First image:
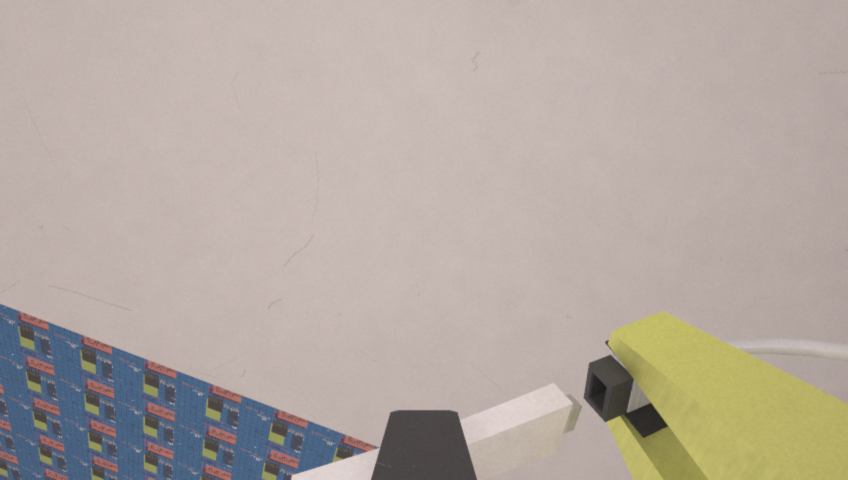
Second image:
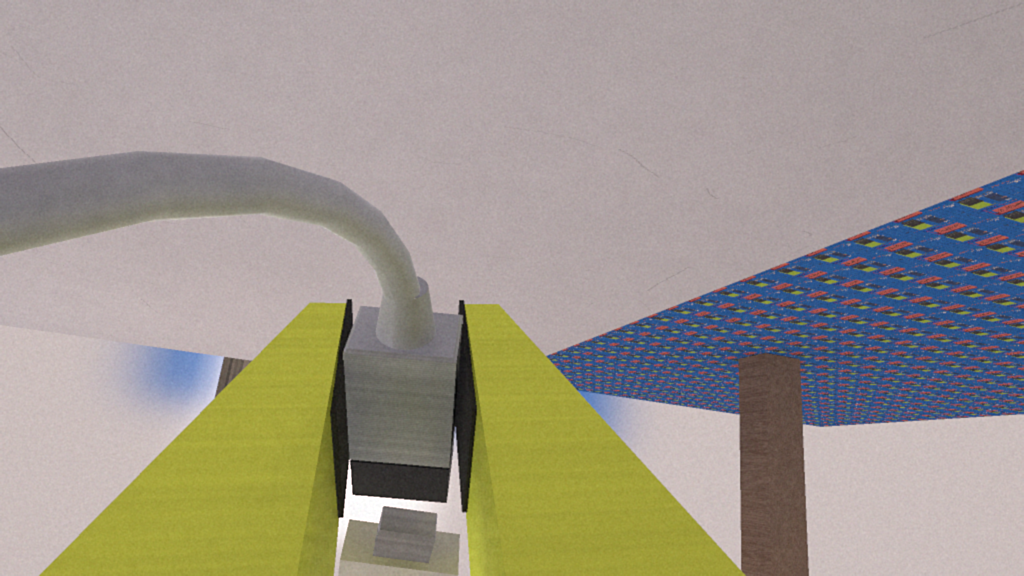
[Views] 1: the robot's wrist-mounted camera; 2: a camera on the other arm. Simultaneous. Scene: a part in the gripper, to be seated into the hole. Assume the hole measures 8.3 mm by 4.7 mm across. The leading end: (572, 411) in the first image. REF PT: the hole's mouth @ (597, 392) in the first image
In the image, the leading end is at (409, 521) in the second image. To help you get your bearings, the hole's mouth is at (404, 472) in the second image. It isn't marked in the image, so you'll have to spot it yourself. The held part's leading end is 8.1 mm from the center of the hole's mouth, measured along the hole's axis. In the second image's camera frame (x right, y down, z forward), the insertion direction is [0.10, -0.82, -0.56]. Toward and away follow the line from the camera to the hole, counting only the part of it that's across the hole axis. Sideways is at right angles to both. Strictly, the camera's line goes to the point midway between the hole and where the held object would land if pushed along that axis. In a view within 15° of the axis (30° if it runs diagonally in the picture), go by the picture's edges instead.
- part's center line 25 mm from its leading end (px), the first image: (484, 445)
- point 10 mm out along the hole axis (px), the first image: (562, 407)
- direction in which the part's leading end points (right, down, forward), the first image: [0.86, -0.17, 0.47]
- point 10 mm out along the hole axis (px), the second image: (404, 519)
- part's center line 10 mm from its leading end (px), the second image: (397, 566)
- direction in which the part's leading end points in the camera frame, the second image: [0.24, -0.84, -0.48]
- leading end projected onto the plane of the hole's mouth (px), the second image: (409, 482)
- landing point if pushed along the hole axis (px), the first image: (600, 399)
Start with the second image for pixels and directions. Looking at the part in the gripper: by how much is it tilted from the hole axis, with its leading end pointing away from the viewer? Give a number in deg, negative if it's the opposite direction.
3.2
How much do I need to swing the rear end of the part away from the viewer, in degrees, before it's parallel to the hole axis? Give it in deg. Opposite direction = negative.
3.2
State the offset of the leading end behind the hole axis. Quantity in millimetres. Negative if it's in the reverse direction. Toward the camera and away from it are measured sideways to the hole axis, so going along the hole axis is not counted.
-1.7
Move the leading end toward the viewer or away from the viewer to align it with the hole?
away
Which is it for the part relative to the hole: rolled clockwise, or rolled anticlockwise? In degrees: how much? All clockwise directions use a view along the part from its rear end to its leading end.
clockwise, 2.5 degrees
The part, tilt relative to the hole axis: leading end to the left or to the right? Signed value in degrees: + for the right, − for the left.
9.1
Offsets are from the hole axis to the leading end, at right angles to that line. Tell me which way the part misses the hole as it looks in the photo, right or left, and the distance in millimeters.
Right, 0.6 millimeters
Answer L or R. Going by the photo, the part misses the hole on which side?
R
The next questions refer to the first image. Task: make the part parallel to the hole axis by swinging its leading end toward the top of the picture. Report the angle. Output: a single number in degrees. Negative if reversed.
1.2
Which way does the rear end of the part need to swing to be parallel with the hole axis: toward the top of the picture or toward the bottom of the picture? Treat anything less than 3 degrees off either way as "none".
none
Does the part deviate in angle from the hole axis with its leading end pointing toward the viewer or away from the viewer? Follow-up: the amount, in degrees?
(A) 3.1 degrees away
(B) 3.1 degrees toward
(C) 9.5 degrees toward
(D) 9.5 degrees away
D
